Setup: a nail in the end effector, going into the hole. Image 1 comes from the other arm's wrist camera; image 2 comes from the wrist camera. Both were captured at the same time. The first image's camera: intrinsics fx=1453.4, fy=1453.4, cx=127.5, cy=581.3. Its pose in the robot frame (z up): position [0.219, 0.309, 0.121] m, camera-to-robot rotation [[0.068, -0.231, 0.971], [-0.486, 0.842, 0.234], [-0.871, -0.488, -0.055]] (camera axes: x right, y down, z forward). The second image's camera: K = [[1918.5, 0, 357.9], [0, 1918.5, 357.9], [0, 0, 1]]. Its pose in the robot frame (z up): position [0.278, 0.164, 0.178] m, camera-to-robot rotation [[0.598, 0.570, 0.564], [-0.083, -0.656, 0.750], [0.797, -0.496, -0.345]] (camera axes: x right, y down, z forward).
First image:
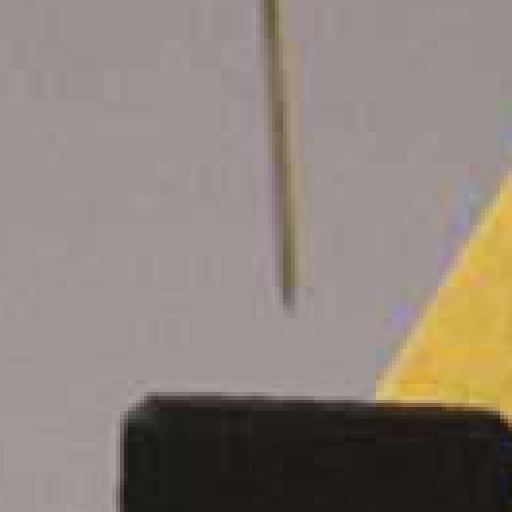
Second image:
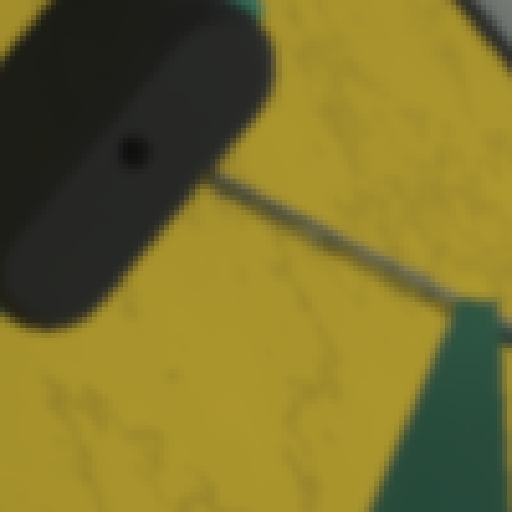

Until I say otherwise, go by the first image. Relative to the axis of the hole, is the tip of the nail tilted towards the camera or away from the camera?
towards
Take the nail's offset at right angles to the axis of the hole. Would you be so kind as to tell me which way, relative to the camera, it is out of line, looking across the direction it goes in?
Away from the camera
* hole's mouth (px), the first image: x=312, y=406
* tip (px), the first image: x=289, y=316
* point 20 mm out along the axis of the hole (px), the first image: x=327, y=189
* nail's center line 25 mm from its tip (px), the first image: x=272, y=51
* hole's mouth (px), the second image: x=133, y=152
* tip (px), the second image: x=198, y=173
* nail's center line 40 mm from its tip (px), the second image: x=474, y=316
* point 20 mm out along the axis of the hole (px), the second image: x=209, y=214
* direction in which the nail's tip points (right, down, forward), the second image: [-0.61, -0.35, 0.71]
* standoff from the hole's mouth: 8.2 mm
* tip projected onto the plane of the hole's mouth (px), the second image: x=168, y=149
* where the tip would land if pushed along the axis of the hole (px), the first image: x=283, y=402
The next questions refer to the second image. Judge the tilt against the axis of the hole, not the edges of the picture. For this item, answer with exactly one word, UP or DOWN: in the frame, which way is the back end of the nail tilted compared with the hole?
DOWN
